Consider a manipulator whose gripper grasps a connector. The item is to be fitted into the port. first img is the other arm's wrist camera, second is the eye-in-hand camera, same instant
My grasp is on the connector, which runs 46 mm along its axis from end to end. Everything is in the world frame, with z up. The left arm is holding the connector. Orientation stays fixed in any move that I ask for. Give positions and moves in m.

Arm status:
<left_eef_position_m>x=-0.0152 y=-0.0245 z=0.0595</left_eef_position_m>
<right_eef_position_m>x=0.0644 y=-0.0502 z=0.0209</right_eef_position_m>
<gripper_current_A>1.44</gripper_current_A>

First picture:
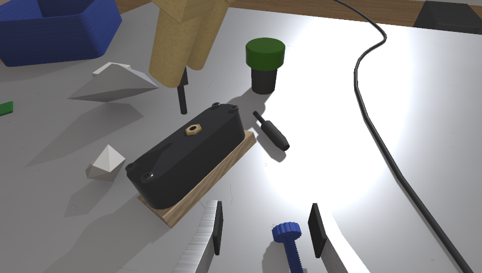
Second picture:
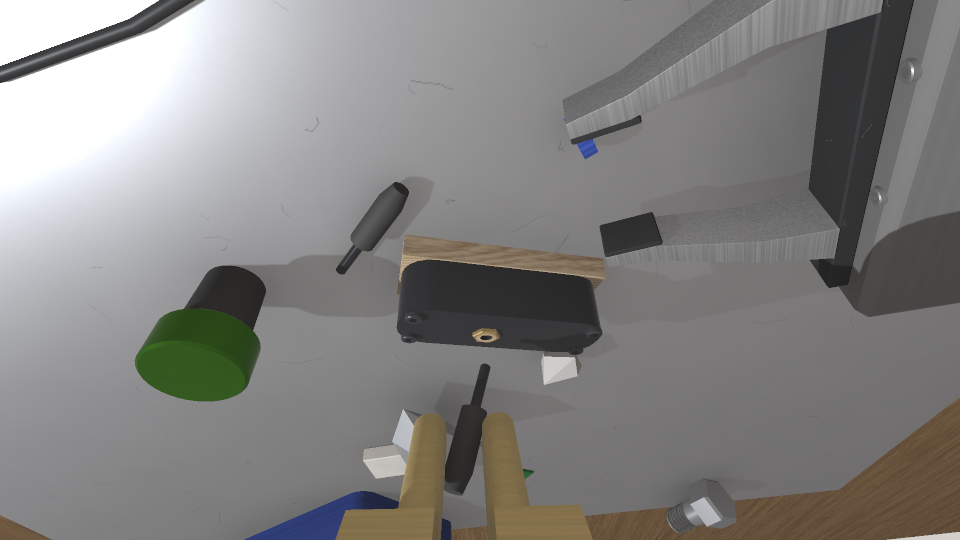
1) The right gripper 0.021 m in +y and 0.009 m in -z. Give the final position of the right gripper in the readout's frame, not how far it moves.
x=0.0644 y=-0.0292 z=0.0119
